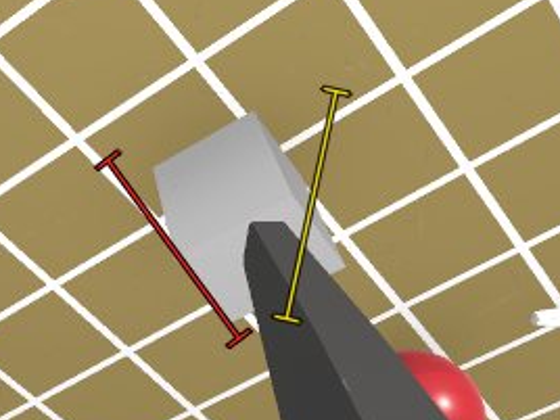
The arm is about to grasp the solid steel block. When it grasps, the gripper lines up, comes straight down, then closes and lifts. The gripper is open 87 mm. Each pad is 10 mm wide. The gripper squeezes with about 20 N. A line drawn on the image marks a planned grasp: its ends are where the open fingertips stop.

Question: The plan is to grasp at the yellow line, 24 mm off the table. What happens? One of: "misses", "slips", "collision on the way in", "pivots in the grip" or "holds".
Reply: slips
